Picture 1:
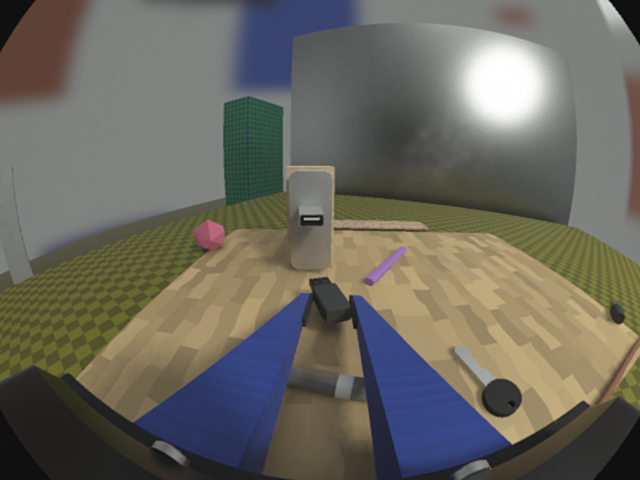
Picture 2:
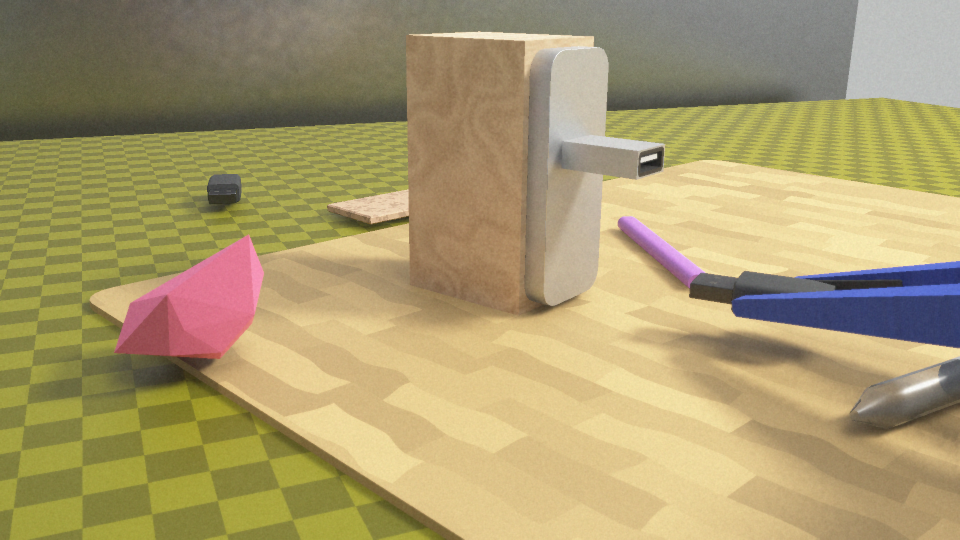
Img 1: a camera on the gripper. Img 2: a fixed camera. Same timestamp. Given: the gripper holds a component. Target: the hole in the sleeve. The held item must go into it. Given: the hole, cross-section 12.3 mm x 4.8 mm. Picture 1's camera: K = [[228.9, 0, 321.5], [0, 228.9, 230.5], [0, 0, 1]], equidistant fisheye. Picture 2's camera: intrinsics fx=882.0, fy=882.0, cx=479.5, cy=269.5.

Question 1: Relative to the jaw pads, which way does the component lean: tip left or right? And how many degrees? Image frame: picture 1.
20° left

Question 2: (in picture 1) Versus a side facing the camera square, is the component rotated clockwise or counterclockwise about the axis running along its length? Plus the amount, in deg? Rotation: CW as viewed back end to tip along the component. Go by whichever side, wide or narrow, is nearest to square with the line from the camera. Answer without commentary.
27° clockwise

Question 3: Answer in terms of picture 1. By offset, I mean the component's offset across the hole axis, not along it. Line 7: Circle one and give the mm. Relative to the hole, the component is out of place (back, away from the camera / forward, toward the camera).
Back, away from the camera, 34 mm

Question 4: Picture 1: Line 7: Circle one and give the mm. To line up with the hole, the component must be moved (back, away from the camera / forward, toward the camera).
Forward, toward the camera, 34 mm

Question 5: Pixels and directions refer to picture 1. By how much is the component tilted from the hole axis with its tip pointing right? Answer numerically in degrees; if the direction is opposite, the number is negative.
-12
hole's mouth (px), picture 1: (311, 220)
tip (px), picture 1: (318, 280)
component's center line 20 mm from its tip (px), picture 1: (328, 298)
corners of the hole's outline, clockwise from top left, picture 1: (301, 217), (321, 216), (321, 224), (301, 224)
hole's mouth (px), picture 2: (651, 161)
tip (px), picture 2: (694, 284)
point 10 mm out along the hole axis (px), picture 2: (683, 166)
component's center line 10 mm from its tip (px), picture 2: (730, 290)
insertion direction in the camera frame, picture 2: [-0.78, -0.20, 0.60]
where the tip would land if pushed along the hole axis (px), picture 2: (648, 274)
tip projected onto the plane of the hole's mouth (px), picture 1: (316, 269)
